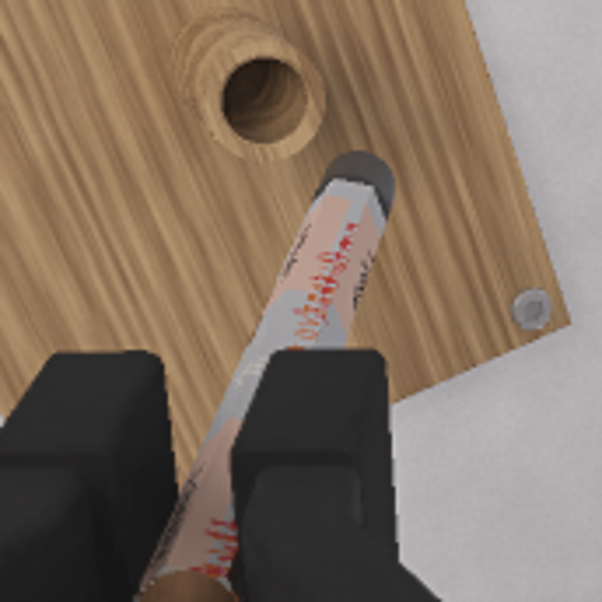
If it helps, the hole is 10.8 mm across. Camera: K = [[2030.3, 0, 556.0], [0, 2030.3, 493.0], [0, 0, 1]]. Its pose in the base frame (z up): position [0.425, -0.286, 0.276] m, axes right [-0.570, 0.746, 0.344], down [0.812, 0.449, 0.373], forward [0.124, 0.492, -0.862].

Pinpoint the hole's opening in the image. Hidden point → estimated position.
(265, 102)
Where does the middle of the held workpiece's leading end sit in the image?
(360, 183)
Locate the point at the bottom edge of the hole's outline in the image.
(268, 144)
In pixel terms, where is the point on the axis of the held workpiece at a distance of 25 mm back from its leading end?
(330, 260)
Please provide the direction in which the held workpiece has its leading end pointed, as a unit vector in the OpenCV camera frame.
[0.03, -0.43, 0.90]
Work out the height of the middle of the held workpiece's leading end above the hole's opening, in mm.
41
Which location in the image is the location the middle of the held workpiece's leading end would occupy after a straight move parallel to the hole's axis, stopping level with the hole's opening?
(273, 103)
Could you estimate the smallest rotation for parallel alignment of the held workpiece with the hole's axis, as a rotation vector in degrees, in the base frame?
[-16, -15, 0]
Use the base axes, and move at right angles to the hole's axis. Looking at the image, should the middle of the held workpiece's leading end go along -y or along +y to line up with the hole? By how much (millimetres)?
1 mm -y
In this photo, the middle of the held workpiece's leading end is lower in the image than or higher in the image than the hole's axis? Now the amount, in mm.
0 mm
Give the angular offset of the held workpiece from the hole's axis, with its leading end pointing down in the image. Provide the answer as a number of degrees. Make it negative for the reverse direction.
-2
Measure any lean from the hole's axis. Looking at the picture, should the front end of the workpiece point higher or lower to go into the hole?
lower
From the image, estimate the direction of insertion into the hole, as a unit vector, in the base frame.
[0.00, 0.00, -1.00]
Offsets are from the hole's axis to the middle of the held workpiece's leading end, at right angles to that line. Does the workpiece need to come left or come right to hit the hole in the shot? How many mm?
Left, 1 mm
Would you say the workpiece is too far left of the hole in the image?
No
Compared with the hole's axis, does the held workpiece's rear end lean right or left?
Left
